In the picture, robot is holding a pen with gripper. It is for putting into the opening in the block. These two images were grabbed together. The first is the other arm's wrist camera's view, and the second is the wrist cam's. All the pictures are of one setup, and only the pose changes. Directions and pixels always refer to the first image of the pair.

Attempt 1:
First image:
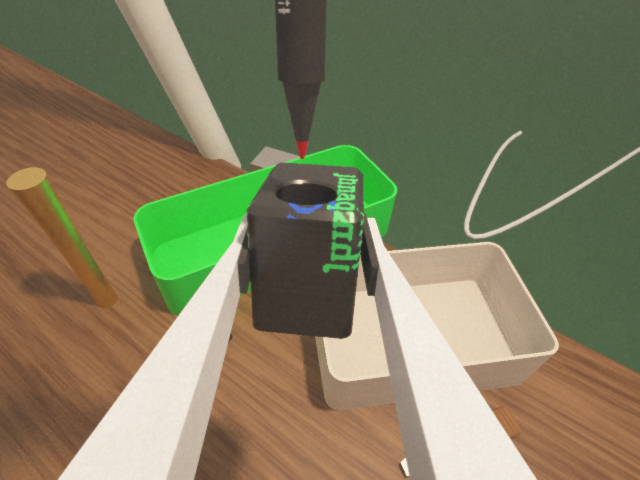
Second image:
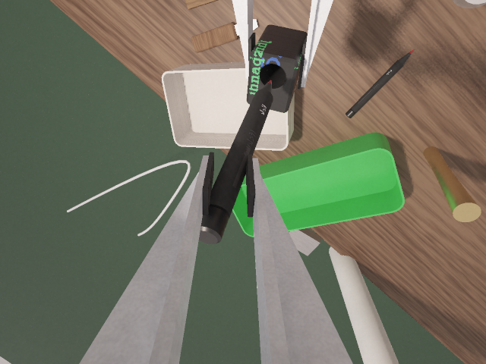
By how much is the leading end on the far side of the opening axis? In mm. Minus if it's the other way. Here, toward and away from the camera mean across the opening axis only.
-3.6
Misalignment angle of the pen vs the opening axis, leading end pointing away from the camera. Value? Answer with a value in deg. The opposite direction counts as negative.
2
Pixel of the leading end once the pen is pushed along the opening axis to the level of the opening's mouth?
(301, 196)

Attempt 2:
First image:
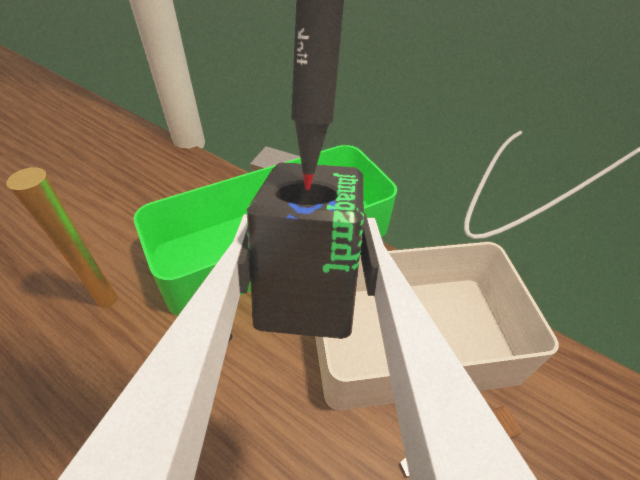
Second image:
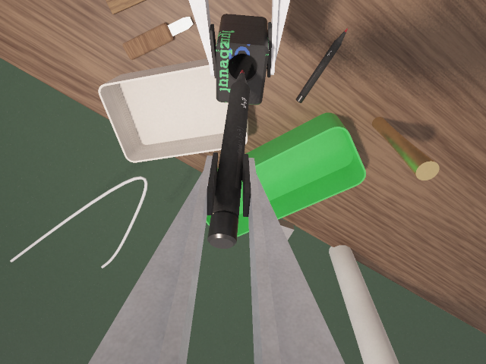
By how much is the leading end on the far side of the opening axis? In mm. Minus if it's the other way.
1.2
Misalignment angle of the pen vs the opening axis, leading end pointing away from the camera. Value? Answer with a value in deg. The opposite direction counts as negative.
-1
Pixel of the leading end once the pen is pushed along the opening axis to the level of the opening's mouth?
(307, 189)
